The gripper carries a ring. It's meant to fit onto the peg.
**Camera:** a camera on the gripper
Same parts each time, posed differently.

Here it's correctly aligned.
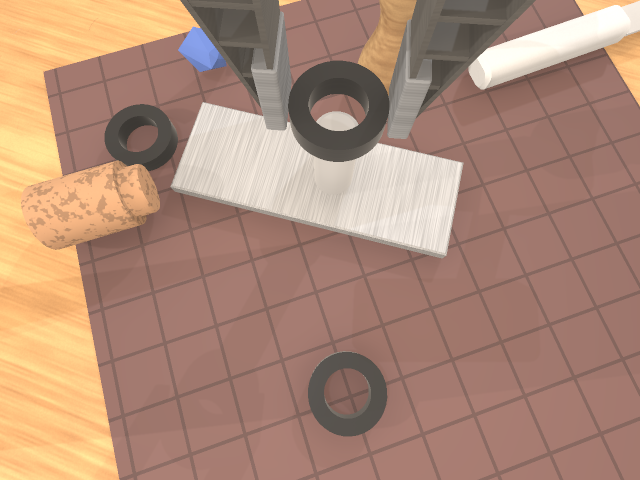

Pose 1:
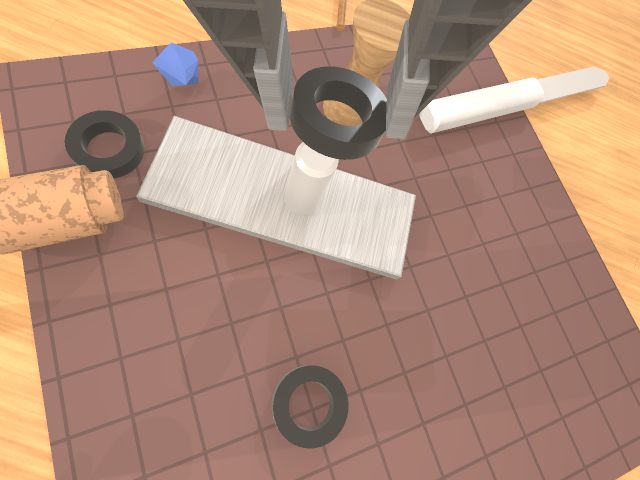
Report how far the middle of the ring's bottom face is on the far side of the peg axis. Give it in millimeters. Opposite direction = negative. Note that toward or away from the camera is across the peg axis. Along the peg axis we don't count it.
+1.1
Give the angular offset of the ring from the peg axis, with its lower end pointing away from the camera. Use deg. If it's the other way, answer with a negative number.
-9.1
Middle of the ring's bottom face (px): [336, 121]
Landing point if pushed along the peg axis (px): [323, 154]

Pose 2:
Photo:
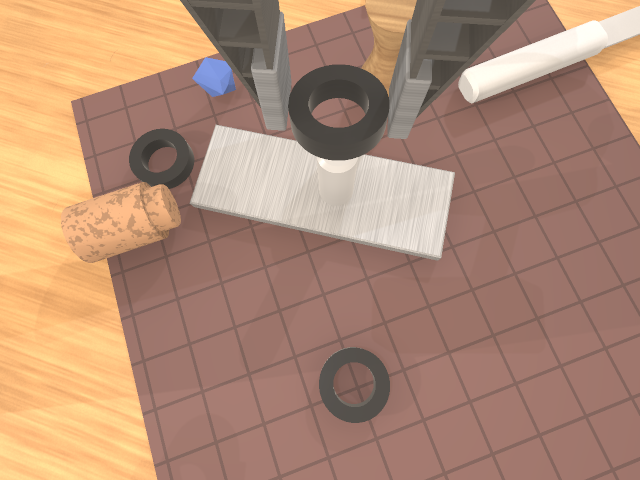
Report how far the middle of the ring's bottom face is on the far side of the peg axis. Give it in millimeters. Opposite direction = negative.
-1.7
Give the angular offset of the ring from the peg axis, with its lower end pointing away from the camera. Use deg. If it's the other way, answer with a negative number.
-7.6
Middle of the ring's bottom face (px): [338, 120]
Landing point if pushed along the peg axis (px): [337, 155]

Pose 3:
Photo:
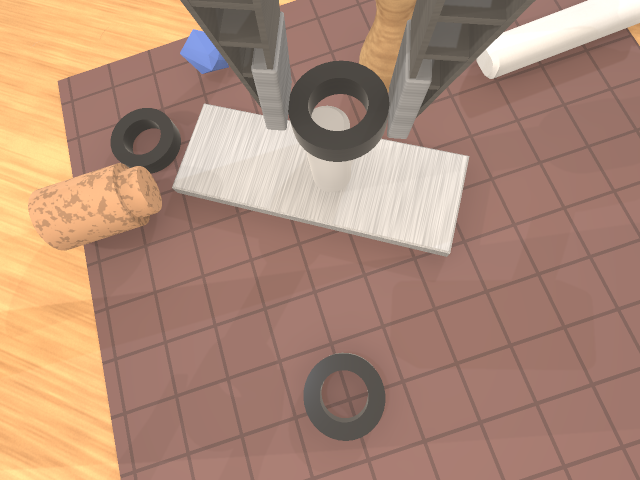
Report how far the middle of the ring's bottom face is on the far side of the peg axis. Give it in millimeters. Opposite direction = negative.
-0.4
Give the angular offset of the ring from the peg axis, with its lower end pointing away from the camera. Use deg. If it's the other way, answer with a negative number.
0.0
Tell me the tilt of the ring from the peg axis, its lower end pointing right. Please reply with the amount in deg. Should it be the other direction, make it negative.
0.0
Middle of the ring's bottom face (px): [339, 118]
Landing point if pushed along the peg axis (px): [339, 123]

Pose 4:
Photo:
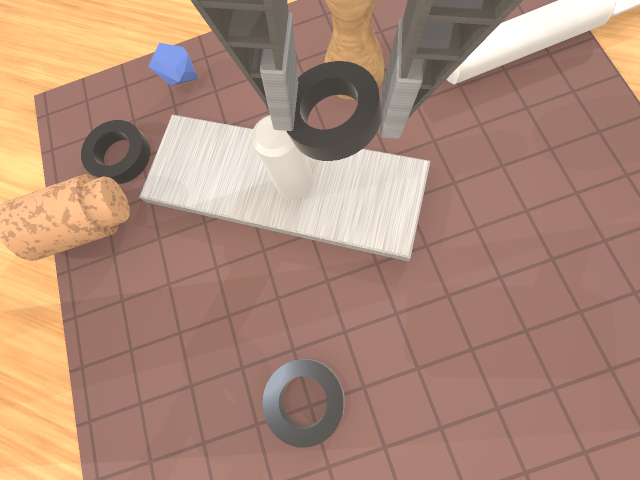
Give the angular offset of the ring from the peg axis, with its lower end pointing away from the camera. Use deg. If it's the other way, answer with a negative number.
-4.4
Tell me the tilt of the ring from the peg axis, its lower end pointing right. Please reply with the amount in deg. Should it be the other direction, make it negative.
+8.2
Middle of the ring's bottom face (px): [334, 118]
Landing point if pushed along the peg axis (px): [335, 125]
